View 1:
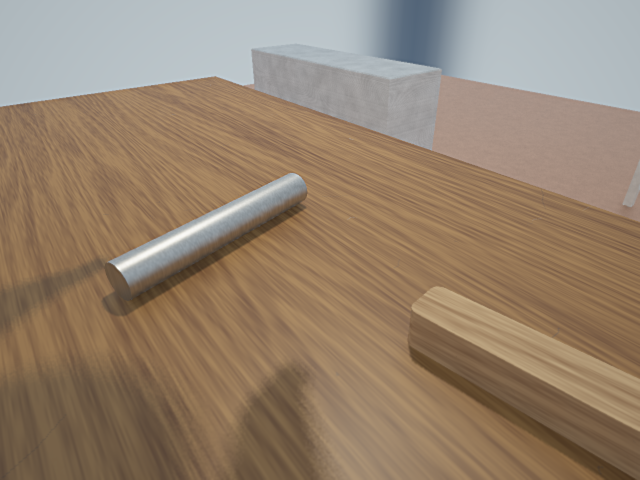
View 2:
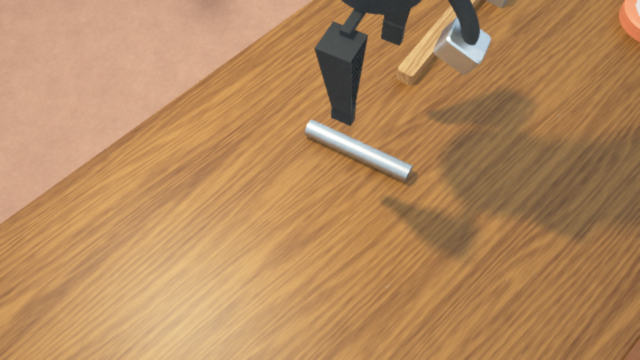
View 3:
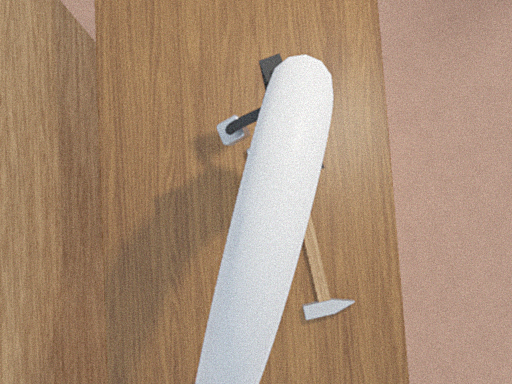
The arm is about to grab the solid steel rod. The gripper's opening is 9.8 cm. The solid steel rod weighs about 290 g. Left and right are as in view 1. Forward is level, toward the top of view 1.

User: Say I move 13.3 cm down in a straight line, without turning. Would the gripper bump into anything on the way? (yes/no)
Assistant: yes
